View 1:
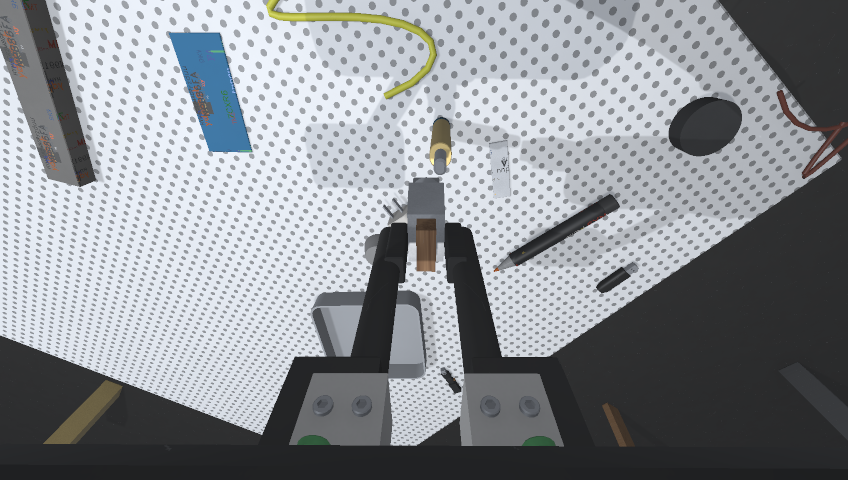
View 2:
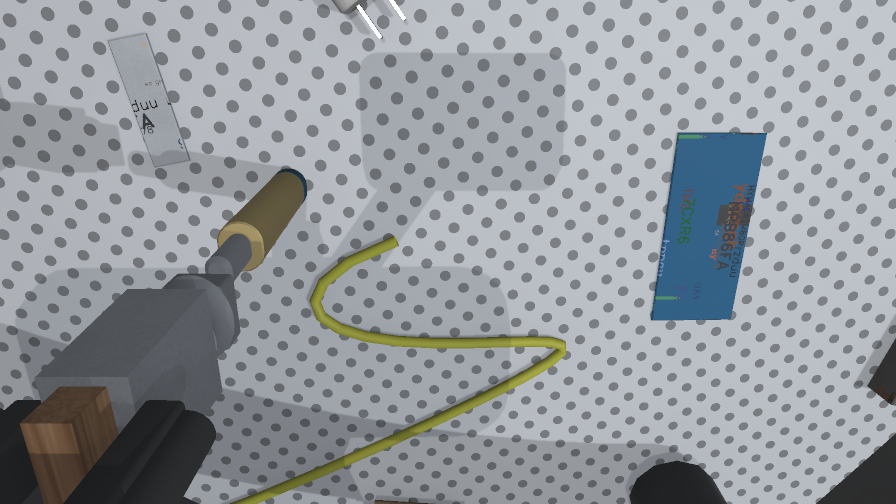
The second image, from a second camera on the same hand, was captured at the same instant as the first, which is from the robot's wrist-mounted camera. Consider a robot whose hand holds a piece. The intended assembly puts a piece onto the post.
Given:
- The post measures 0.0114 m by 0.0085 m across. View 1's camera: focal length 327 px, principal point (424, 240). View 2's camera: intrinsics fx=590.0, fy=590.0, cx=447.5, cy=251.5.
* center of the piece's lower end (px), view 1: (426, 191)
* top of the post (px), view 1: (440, 167)
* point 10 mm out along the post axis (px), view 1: (439, 173)
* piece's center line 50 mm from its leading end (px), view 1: (426, 235)
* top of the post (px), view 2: (217, 274)
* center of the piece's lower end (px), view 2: (209, 304)
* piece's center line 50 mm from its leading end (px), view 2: (106, 423)
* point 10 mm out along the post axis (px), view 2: (206, 287)
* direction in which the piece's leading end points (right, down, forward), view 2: [0.00, -0.36, 0.93]
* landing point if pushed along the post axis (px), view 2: (241, 262)
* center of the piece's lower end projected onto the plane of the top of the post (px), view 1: (428, 173)
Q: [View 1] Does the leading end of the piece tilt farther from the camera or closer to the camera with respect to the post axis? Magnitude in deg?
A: farther, 1°
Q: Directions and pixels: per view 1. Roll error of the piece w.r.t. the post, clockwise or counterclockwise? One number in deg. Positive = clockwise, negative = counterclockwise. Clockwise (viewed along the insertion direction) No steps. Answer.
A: 0
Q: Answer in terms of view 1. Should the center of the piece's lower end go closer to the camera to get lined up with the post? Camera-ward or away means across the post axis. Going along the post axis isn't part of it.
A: yes
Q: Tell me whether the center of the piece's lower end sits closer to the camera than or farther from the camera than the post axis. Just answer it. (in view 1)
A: farther
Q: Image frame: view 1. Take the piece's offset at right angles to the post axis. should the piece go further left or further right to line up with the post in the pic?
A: further right
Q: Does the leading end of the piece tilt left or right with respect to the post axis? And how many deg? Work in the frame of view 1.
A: left, 3°
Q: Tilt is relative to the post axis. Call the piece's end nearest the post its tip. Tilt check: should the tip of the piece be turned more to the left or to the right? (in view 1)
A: right
